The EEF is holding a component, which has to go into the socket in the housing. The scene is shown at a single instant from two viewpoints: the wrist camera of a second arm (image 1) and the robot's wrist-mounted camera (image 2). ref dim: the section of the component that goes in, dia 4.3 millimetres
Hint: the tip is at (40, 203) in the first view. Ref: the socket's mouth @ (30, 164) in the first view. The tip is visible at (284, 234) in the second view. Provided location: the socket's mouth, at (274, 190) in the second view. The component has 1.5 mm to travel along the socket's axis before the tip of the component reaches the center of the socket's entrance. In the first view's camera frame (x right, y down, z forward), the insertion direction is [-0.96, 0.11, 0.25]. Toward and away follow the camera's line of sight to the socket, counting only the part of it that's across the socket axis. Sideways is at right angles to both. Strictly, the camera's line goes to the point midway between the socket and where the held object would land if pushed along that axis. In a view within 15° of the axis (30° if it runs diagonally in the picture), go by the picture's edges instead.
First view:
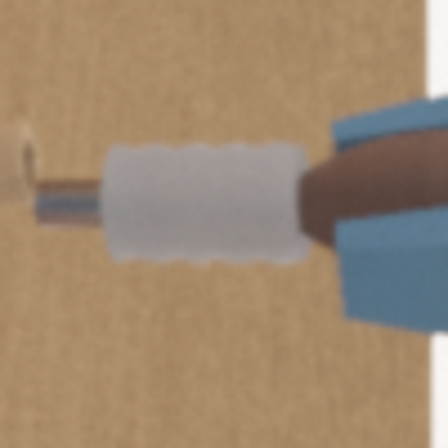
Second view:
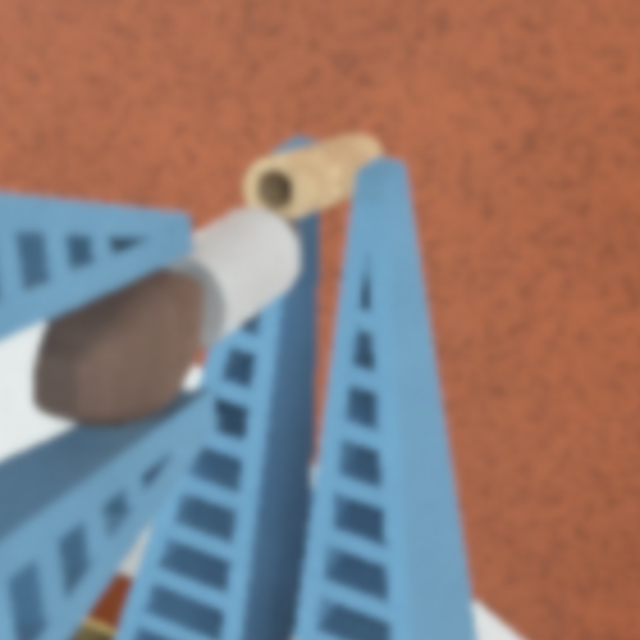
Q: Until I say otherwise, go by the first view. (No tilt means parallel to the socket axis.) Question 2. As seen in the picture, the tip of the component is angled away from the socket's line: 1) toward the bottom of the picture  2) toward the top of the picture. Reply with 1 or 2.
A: 2

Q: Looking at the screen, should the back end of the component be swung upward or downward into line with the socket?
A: upward

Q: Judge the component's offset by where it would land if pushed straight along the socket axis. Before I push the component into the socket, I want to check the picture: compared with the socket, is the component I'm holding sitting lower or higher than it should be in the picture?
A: lower

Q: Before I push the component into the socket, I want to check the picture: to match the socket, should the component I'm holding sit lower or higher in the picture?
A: higher

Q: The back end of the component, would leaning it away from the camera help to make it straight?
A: Yes

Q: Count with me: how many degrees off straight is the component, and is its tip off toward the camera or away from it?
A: 5 degrees, away from the camera.

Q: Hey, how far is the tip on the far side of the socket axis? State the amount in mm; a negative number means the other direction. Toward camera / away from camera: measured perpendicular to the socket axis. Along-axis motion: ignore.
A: -3

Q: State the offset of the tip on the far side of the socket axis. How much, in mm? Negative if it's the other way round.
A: -3
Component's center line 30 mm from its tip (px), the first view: (387, 202)
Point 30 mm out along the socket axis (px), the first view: (365, 138)
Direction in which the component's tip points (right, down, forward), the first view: [-0.94, 0.06, 0.35]
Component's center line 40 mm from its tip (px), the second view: (88, 366)
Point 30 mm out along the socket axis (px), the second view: (128, 239)
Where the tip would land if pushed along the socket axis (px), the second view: (290, 231)
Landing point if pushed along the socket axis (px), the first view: (23, 204)
